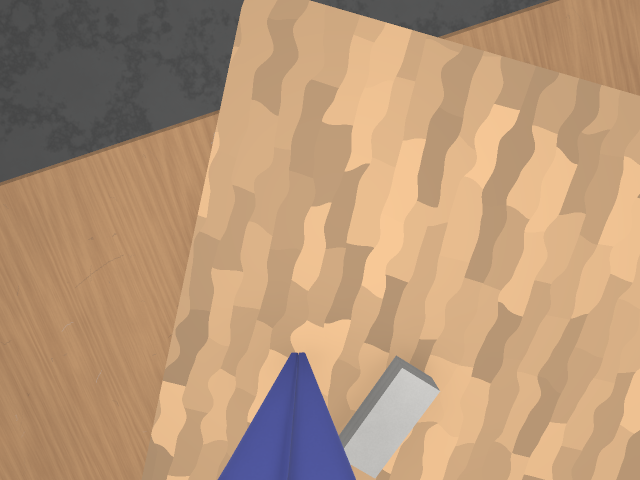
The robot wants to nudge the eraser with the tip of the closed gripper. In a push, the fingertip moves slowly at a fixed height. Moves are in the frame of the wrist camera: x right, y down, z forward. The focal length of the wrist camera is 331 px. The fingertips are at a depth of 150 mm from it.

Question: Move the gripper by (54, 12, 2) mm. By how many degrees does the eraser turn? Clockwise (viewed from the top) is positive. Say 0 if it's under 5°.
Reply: 40

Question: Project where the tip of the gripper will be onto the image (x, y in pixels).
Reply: (417, 387)

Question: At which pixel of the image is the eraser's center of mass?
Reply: (385, 416)
